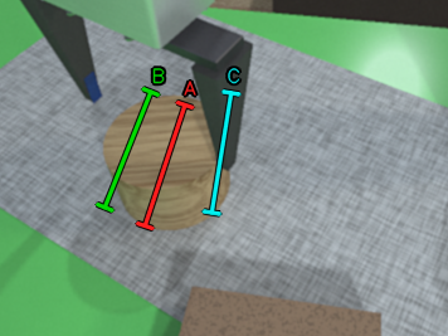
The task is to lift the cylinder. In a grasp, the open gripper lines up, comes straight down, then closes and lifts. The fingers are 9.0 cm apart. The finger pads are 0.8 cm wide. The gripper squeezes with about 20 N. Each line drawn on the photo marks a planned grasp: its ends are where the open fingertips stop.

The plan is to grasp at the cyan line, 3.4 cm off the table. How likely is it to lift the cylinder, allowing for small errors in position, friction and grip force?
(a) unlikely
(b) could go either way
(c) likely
a
